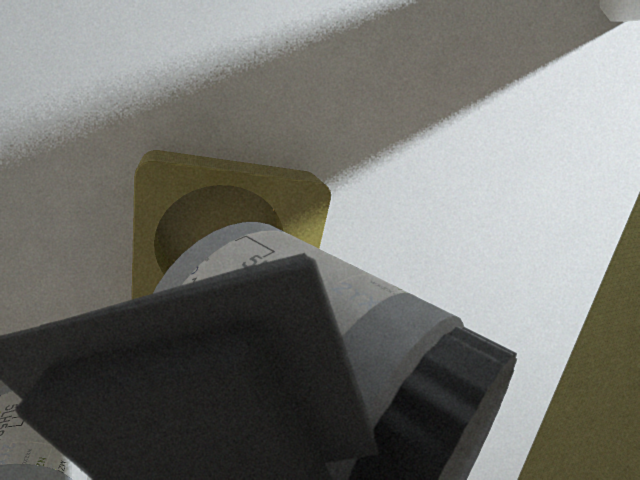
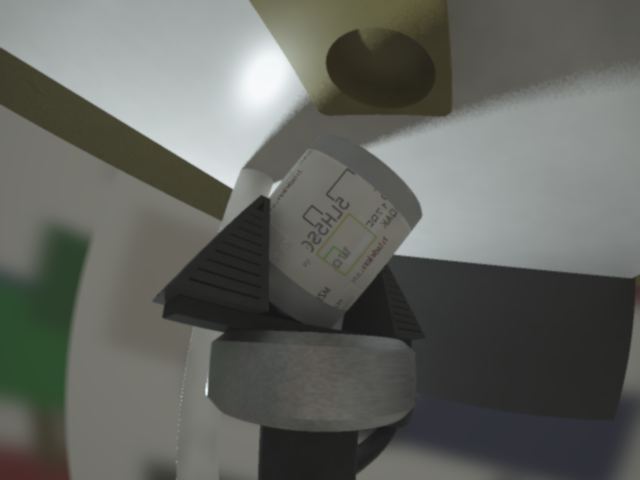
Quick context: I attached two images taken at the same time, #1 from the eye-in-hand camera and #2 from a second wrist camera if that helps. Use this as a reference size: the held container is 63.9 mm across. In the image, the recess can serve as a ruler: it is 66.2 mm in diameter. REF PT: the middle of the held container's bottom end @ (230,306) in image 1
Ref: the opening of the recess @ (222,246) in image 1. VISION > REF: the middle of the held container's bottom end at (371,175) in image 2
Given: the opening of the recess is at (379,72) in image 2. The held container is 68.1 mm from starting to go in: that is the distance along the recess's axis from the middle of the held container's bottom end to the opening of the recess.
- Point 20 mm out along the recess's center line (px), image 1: (226,263)
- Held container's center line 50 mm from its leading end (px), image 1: (338,389)
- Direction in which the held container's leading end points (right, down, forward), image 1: [-0.73, -0.34, 0.59]
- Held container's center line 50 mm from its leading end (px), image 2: (307,254)
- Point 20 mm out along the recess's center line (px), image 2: (375,94)
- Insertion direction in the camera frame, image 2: [0.24, -0.94, 0.22]
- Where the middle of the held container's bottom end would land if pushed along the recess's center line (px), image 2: (388,82)
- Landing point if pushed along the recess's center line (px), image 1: (217,230)
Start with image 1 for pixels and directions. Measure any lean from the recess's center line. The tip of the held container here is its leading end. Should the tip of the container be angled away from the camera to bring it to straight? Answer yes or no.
yes
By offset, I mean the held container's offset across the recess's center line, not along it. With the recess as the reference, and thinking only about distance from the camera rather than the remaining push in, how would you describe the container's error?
Closer to the camera than the target
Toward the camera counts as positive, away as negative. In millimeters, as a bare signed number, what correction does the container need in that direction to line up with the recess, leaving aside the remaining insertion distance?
-9
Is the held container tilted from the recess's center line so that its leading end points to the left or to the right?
Left
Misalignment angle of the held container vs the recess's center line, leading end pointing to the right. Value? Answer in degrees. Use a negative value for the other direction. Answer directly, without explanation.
-28.6
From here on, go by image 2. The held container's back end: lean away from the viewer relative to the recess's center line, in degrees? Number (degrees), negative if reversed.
13.3
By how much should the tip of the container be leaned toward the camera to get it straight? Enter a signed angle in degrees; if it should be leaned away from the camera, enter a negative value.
-13.3°
